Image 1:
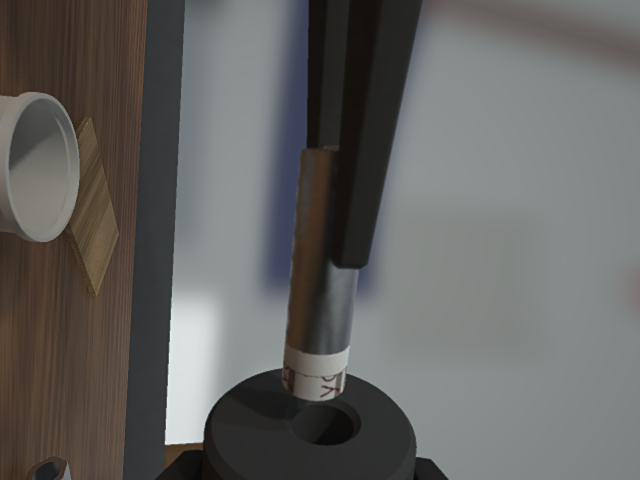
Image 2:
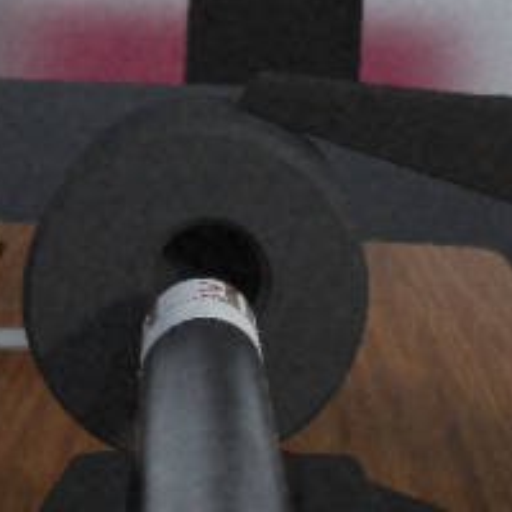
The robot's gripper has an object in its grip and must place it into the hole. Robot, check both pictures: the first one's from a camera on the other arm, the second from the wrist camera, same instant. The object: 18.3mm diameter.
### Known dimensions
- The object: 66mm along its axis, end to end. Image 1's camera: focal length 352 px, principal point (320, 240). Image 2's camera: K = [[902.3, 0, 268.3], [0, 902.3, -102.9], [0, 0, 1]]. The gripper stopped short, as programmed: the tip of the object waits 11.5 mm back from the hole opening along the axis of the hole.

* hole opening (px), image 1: (322, 417)
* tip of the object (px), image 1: (313, 381)
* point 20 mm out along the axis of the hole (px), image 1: (328, 354)
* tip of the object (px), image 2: (199, 334)
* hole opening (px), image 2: (207, 282)
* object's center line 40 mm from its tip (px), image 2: (209, 497)
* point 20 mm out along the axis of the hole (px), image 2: (203, 337)
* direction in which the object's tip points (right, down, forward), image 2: [-0.11, 0.00, 0.99]
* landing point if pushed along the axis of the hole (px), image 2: (202, 302)
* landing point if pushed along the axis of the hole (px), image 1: (310, 417)
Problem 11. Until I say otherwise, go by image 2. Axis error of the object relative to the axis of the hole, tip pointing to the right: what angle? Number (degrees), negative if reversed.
-4
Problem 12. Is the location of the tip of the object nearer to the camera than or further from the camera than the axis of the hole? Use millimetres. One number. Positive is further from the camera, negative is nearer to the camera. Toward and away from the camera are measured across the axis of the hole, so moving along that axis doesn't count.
3.6
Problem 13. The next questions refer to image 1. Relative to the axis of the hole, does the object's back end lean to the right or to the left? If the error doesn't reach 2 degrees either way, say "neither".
neither
